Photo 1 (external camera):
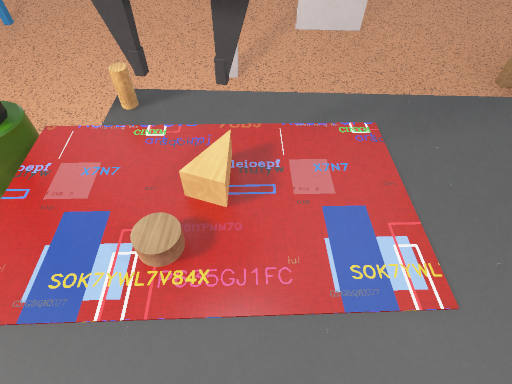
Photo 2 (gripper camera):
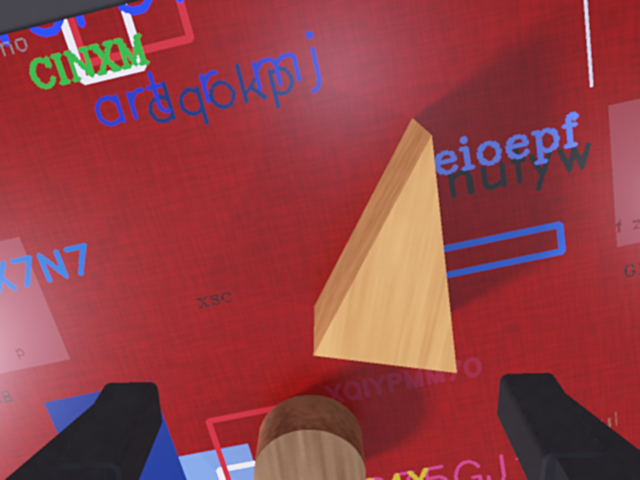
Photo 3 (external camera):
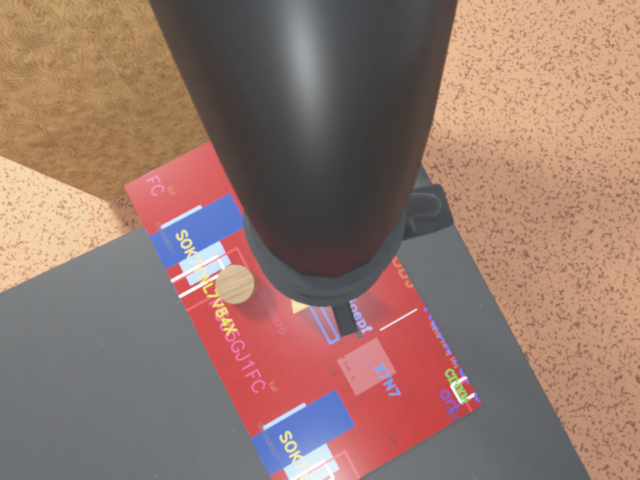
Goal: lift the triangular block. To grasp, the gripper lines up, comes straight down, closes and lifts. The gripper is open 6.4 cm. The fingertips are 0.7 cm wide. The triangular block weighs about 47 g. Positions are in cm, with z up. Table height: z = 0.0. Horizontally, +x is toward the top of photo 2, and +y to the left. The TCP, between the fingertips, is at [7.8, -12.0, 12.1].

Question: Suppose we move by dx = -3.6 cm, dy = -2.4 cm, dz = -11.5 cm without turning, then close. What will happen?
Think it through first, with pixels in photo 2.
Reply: Open fingertips: [302, 308] and [464, 304]
Their height above the table: 0.6 cm
Way in: clear.
The fingers overlap it by 3.3 cm from their tips.
Width at the pads: 4.8 cm
Once gripped, the pads press on it about 5° from head-on.
Weight: about 47 g
Center of mass: [392, 272], 2.3 cm horizontally from the middle of where it's gripped
The pads can hold that.
Answer: It's held firmly, and lifts cleanly.

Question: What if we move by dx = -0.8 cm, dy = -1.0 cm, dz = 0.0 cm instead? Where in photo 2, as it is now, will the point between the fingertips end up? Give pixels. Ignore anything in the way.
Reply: [380, 432]

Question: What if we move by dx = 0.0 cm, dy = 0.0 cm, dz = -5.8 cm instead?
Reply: [325, 279]

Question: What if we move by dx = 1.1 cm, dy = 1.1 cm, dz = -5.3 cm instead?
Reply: [286, 247]
